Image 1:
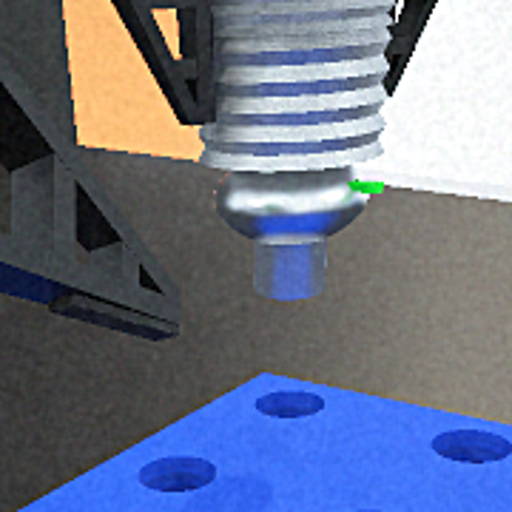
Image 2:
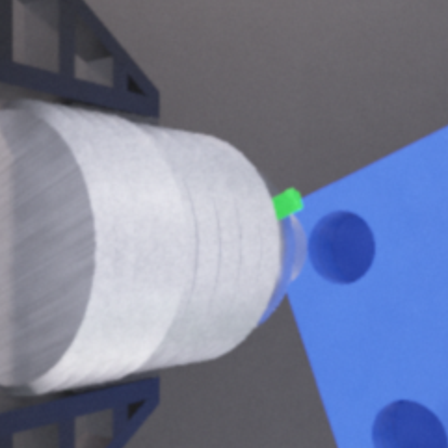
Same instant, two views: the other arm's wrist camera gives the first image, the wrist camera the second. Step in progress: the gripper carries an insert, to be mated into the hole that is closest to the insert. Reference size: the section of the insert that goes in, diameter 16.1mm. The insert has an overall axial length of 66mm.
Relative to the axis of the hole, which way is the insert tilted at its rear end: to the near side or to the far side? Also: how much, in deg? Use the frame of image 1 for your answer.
0°
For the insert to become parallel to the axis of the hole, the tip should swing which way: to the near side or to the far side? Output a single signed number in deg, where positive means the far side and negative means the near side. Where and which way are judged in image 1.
0
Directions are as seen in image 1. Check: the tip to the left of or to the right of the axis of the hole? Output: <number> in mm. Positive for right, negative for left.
0.0
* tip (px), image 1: (290, 289)
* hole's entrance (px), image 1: (289, 403)
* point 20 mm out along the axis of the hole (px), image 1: (290, 323)
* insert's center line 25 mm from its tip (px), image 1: (290, 172)
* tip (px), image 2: (273, 247)
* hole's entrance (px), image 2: (340, 247)
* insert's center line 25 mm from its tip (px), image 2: (195, 247)
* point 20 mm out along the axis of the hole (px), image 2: (294, 247)
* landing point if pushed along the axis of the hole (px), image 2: (340, 247)
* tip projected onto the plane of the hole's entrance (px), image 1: (289, 403)
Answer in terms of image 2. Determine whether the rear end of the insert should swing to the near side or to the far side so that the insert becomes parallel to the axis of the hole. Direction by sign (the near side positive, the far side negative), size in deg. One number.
0
